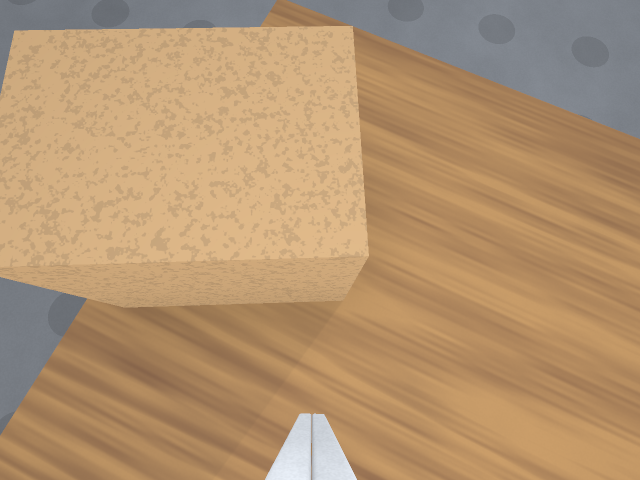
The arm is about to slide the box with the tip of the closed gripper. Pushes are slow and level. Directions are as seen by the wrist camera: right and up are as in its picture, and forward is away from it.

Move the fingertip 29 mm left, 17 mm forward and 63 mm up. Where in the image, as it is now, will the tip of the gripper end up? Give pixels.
(235, 236)

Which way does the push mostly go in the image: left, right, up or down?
up

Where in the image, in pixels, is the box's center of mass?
(215, 195)

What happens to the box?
It slides along with almost no turn.

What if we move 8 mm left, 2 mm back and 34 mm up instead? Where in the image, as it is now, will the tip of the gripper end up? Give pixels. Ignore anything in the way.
(287, 322)

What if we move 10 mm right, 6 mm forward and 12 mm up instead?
(341, 381)
